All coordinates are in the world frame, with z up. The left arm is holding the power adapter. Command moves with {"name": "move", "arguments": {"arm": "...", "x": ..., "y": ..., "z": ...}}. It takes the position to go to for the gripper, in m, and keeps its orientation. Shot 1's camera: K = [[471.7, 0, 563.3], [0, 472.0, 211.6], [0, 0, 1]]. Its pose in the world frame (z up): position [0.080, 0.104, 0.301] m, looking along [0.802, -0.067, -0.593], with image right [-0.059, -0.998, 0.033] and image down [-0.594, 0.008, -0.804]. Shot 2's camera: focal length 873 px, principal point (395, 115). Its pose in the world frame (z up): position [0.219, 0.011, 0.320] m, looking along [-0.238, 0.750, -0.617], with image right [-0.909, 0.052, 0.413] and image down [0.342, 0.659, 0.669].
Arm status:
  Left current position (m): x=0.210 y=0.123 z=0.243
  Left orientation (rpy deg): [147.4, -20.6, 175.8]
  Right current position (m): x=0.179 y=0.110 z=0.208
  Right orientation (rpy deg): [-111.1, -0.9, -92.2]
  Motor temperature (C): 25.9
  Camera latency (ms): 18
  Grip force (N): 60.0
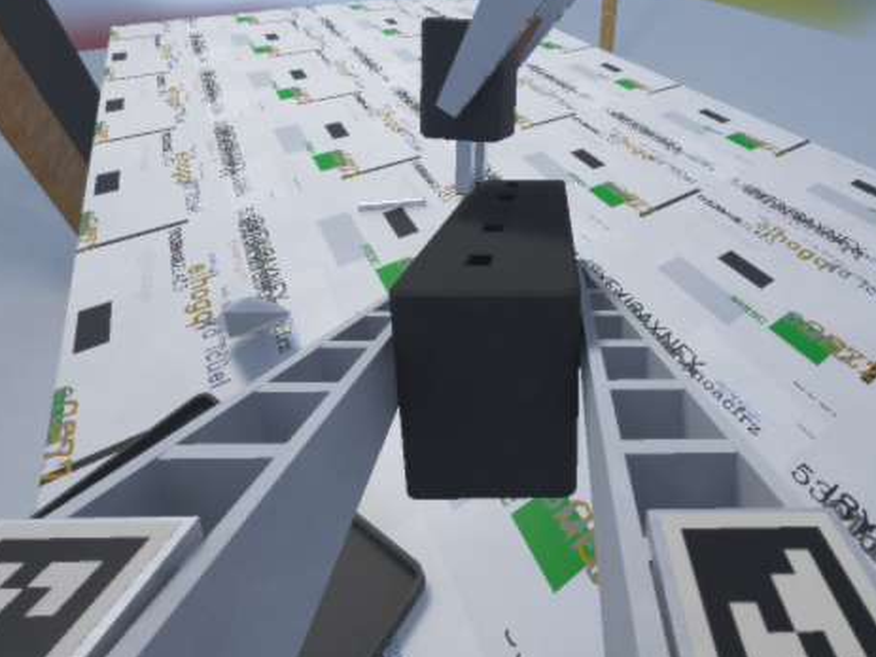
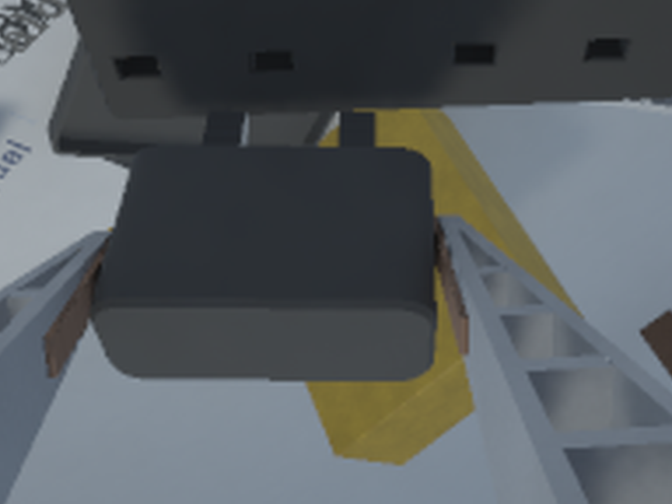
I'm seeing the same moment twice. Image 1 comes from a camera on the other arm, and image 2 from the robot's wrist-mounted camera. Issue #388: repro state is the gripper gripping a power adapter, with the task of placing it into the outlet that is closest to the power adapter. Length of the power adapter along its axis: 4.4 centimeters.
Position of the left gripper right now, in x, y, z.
x=0.210 y=0.123 z=0.243
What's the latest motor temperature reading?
25.9 C
